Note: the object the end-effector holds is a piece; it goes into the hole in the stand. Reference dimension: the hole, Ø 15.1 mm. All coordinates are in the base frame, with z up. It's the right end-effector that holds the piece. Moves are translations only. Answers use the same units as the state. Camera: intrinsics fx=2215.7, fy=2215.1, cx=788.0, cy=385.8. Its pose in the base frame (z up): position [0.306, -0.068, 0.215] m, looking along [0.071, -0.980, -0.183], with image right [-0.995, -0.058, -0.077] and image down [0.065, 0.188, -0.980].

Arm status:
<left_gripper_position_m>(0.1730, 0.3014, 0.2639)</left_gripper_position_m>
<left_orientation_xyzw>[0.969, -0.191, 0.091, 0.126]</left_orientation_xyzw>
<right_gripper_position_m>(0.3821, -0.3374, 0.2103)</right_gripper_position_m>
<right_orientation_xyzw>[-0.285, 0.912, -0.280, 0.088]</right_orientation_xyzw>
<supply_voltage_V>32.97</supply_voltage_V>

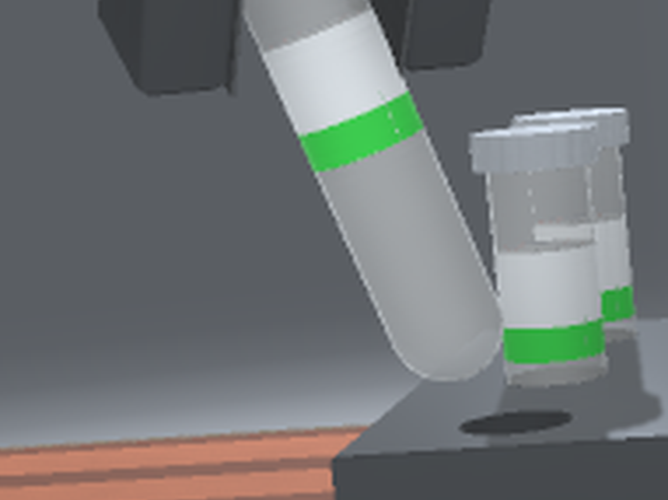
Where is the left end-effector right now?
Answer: (0.1730, 0.3014, 0.2639)
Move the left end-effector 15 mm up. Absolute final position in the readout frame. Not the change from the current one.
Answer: (0.1730, 0.3014, 0.2789)
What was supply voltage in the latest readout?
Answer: 32.97 V
